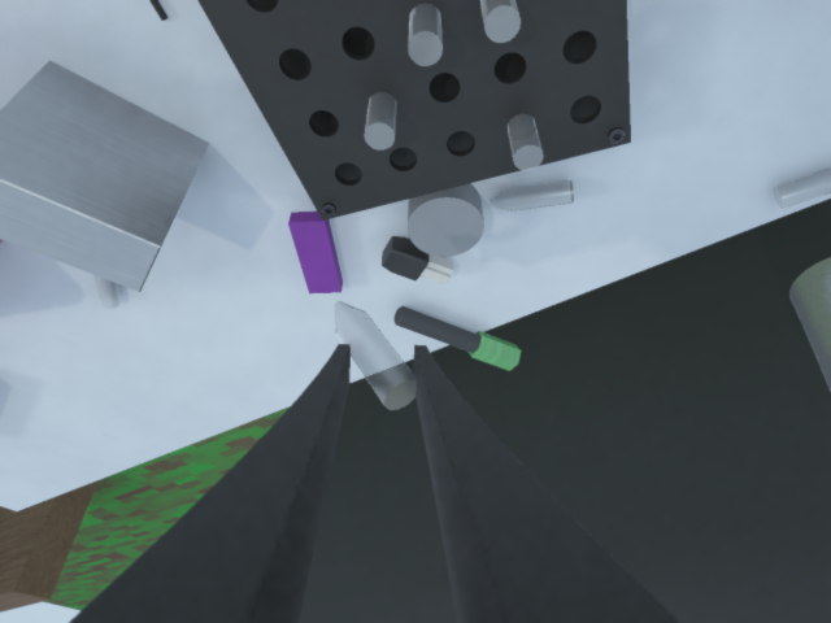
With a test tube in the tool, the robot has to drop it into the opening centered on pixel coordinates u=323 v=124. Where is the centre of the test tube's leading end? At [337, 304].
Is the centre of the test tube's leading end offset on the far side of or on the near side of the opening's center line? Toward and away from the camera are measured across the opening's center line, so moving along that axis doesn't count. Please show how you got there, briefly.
Tip at [337, 304], opening at [323, 124]
Gap along the axis ≈ 84.5 mm
Pushed straight in, it lands at [360, 142]
Its miss has a component of 9.9 px to the far side
Scale that way ≈ 2.31 px/mm
Offset = 9.9 / 2.31 = 4.3 mm
=> far side
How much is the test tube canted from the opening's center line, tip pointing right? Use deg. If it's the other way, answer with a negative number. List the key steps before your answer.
Tip at [337, 304]
30 mm back along its center line: [389, 375]
If it were straight, that would be at [325, 393]
The difference has a component of 59.0 px right
At about 3.93 px/mm, that's 59.0 / 3.93 = 15.0 mm
Its rear end leans asin(15.0 / 30) = 30° that way, so its tip points left
=> -30
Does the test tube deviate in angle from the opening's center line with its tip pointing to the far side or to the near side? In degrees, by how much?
far side, 12 degrees
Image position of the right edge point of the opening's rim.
[338, 127]
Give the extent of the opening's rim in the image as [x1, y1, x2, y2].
[309, 110, 338, 137]
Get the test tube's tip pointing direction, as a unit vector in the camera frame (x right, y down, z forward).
[-0.52, -0.61, 0.60]
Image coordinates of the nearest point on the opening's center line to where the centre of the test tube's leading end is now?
[287, 285]
